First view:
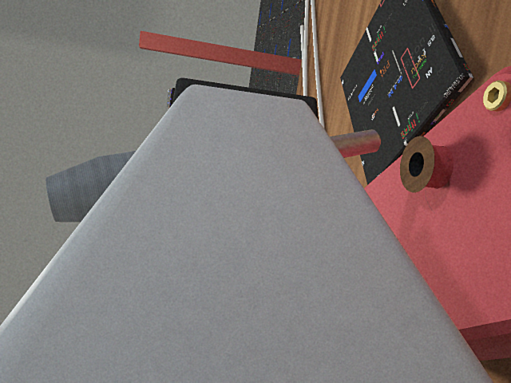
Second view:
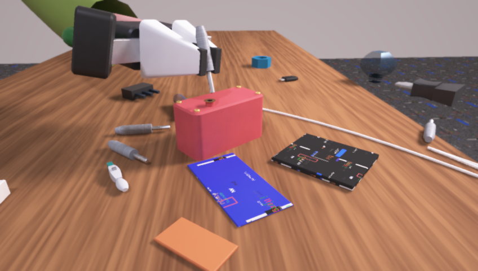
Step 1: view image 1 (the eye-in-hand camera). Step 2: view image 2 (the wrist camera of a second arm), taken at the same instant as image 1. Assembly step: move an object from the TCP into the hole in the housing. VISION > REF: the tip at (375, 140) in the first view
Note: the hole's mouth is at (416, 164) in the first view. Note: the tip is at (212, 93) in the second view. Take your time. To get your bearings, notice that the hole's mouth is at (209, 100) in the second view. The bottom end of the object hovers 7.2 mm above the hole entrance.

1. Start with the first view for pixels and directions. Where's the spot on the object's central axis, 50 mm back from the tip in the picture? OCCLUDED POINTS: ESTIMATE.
(73, 195)
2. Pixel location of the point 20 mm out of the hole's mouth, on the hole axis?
(310, 151)
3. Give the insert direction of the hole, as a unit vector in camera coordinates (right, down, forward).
[0.97, 0.09, 0.24]
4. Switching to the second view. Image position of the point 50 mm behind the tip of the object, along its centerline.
(200, 30)
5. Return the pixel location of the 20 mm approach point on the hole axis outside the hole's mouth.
(208, 76)
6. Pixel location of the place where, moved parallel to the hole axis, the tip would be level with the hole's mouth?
(212, 101)
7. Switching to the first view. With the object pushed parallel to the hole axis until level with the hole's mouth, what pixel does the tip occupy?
(411, 145)
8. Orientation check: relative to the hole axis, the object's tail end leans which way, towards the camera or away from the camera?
Towards
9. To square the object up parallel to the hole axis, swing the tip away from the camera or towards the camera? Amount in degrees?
Towards, 8°
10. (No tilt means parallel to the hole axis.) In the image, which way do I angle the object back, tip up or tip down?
Tip down
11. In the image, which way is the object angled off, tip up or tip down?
Tip up
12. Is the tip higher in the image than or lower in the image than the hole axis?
Higher
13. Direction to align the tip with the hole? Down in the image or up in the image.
Down
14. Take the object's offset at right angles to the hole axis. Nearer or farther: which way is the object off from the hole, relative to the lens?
Farther
